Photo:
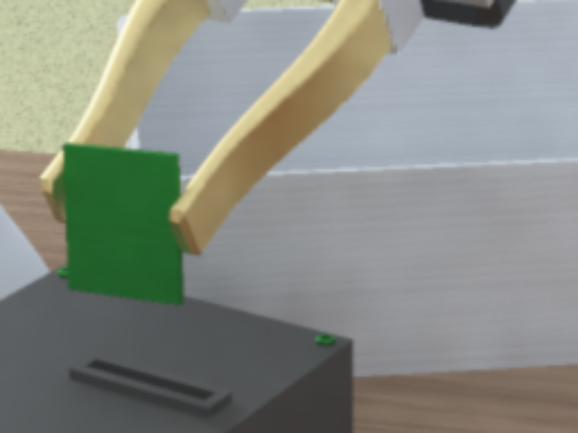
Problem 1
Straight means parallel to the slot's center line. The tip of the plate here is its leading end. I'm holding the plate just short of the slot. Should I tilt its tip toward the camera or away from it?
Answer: Away from the camera.

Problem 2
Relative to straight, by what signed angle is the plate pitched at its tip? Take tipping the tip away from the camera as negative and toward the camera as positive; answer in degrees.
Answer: +9.4°

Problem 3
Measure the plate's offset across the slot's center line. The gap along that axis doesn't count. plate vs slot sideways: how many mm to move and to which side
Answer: 5.6 mm, right

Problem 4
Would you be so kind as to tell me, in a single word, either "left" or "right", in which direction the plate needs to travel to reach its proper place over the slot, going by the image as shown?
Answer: right

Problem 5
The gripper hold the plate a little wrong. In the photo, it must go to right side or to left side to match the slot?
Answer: Right side

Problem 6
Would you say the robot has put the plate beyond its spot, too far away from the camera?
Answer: Yes

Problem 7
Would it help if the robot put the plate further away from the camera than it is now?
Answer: No
